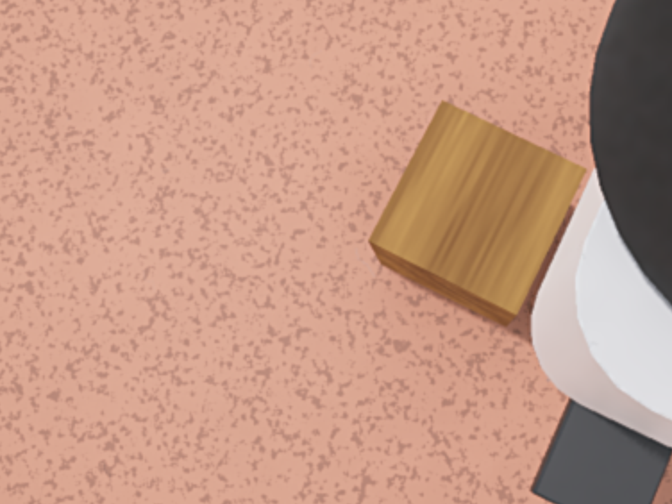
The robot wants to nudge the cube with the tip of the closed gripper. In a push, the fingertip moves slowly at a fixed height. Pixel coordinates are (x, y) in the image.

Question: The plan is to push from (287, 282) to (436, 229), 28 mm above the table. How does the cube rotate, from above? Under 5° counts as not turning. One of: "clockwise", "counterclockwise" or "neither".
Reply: neither
